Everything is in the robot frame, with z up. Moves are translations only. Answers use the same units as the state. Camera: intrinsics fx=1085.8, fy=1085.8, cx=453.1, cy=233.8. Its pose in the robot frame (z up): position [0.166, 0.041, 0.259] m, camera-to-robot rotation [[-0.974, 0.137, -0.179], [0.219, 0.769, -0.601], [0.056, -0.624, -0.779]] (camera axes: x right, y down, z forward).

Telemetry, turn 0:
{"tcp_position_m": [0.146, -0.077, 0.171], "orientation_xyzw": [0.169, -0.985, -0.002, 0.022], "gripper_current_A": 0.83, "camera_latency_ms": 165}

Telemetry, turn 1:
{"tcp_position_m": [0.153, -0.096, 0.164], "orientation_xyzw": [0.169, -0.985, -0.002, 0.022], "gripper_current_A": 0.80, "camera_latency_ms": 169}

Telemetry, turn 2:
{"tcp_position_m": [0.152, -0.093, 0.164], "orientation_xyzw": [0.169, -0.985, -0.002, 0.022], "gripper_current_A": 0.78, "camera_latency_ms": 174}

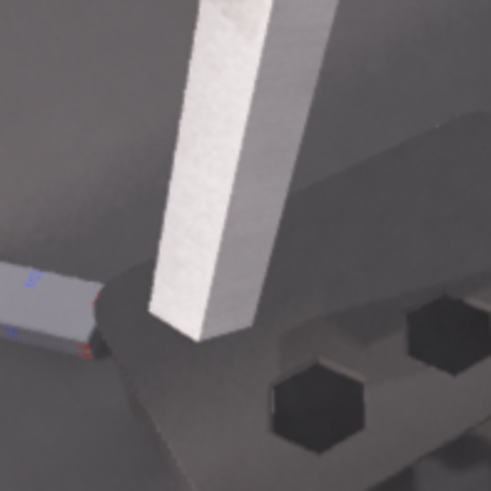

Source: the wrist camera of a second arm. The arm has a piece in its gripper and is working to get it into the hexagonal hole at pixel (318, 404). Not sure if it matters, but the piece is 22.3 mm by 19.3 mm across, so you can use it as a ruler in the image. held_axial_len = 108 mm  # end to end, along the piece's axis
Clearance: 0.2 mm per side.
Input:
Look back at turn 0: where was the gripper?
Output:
[0.146, -0.077, 0.171]
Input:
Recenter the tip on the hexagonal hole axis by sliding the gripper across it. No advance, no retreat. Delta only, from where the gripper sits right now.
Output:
[-0.020, 0.010, 0.000]
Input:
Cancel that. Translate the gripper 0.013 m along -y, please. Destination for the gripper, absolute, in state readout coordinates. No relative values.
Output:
[0.152, -0.106, 0.164]
